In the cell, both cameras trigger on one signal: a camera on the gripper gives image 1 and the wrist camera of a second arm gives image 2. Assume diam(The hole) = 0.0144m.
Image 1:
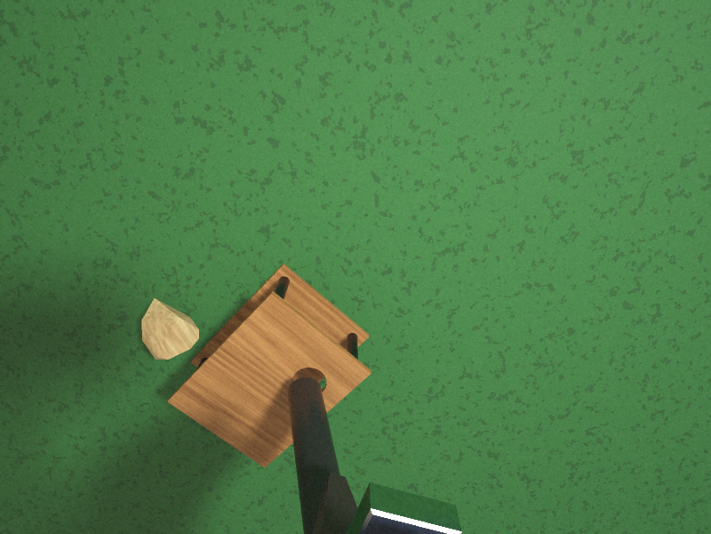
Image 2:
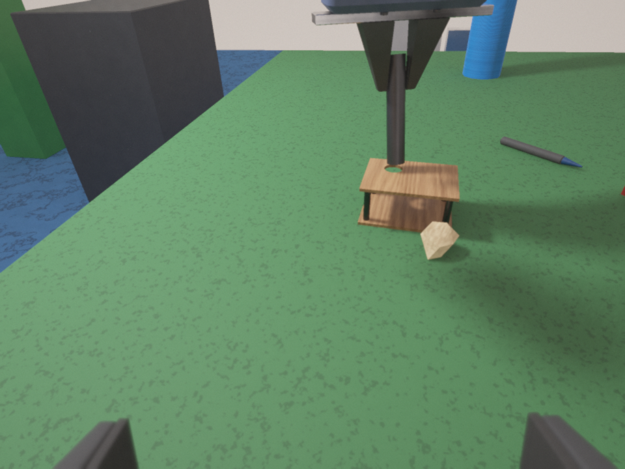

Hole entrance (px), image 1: [309, 382]
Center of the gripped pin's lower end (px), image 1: [304, 391]
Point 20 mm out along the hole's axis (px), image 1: [304, 414]
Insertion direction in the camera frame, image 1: [0.00, -0.36, 0.93]
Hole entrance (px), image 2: [393, 168]
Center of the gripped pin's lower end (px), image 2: [395, 162]
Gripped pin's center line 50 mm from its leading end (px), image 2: [395, 95]
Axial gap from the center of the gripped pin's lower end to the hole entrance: 5.4 mm
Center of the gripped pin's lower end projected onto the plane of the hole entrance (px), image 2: [395, 169]
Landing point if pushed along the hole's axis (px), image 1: [305, 383]
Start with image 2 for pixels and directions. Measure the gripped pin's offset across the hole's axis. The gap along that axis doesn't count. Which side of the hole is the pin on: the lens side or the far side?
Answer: the lens side
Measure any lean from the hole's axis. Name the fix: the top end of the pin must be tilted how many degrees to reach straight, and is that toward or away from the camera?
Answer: 11 degrees toward the camera
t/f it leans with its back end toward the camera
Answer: false
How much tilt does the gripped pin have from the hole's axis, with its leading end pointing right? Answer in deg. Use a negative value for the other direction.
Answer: 5
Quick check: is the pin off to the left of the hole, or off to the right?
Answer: It's off to the right.
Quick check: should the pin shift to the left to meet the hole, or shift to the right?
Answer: It should shift to the left.
